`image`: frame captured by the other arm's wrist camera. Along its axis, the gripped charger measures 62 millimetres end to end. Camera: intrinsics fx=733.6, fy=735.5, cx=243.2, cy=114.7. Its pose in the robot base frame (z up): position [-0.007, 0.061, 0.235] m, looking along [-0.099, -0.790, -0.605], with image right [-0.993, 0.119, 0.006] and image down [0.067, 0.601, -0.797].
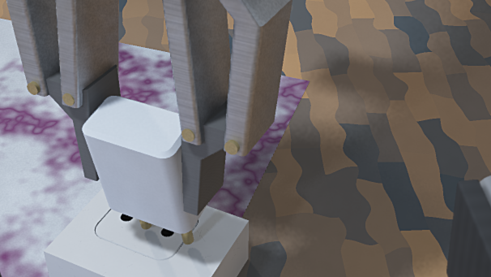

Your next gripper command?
Tilt the gripped charger's rear end 7° to the right and 7° further from the camera, pivoting on its bottom. Move the gripped charger 7.6 mm to the left and 7.7 mm further from the camera. Then push it straight in.

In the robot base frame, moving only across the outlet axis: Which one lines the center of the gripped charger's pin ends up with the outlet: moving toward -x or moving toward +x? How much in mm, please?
+x, 7.9 mm

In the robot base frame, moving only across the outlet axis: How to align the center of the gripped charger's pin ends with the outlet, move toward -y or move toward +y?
-y

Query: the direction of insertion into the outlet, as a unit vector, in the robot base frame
[0.00, 0.00, -1.00]

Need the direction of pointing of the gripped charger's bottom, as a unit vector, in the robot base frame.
[-0.11, -0.13, -0.99]

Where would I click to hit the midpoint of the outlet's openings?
(147, 224)

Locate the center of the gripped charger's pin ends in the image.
(167, 233)

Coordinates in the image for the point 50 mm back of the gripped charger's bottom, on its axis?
(143, 147)

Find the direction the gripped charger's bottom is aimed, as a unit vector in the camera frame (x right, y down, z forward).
[0.09, 0.70, 0.71]

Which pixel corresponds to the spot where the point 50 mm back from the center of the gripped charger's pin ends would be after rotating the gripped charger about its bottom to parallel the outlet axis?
(159, 133)

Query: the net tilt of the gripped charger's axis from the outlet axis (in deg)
10°
